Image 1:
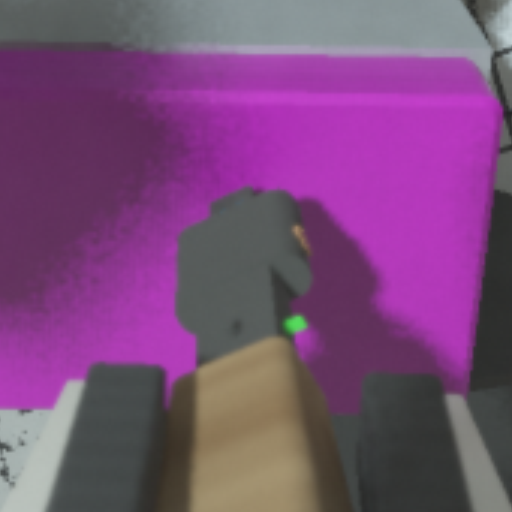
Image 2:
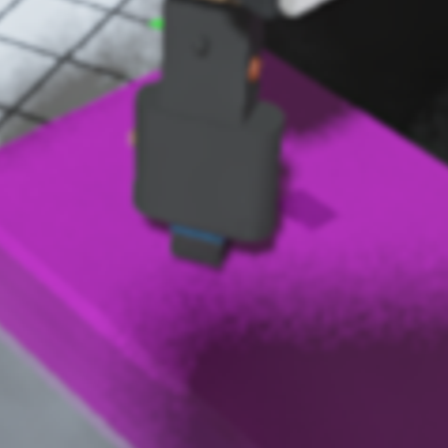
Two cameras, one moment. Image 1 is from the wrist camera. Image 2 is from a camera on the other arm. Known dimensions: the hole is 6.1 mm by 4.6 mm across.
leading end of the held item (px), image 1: (237, 205)
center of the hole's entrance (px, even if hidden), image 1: (232, 300)
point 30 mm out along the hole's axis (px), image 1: (229, 469)
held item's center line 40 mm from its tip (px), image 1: (252, 457)
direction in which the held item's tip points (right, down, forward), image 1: [-0.04, -0.45, 0.89]
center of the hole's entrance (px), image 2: (305, 210)
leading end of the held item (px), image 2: (201, 250)
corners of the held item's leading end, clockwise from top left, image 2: (183, 233), (232, 245), (219, 268), (169, 254)
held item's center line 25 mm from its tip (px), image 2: (212, 41)
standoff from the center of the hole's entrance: 2.6 mm
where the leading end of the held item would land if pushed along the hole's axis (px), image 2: (200, 268)
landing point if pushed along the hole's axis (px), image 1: (237, 195)

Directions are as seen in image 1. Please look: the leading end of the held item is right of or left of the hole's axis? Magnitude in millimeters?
right, 0.3 mm

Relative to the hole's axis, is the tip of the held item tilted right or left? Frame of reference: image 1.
left

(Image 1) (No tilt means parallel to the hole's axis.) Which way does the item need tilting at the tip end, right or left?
Right

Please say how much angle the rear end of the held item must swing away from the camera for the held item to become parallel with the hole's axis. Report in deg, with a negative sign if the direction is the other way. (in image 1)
-3

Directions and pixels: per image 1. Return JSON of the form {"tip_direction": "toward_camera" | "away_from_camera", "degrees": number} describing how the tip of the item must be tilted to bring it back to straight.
{"tip_direction": "away_from_camera", "degrees": 3}

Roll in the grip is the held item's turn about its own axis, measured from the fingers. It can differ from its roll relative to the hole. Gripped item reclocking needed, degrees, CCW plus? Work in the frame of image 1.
-28°

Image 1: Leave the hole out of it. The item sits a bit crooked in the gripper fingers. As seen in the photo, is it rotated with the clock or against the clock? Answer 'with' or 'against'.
against

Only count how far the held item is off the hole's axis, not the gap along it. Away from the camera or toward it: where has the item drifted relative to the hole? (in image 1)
Toward it

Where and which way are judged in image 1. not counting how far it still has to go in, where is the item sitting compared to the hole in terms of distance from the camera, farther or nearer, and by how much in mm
nearer, 15.0 mm

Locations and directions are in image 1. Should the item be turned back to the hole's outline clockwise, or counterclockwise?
clockwise

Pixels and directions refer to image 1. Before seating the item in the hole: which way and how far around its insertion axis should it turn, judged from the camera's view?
clockwise 28°

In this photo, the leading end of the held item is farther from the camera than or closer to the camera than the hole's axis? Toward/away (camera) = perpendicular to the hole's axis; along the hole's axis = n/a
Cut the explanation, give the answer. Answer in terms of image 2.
closer

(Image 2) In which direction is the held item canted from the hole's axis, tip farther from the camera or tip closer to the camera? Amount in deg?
closer, 4 degrees
